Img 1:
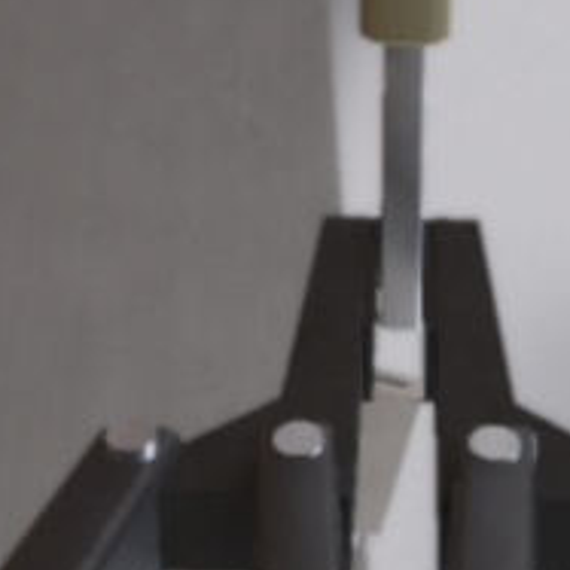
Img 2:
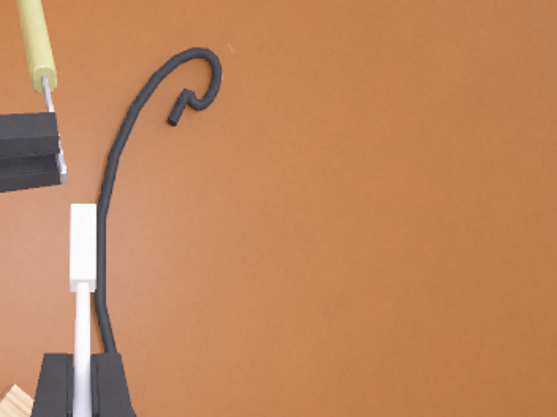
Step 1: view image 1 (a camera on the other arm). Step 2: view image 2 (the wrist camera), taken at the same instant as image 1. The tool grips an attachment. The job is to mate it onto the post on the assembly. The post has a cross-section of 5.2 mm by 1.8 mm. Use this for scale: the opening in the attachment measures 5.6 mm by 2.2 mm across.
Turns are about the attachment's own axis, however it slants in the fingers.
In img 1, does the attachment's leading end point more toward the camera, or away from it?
Toward
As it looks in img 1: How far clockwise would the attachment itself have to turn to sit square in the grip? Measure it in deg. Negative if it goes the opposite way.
0
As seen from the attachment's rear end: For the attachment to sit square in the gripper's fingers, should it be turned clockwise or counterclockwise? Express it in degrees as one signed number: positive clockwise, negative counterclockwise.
0
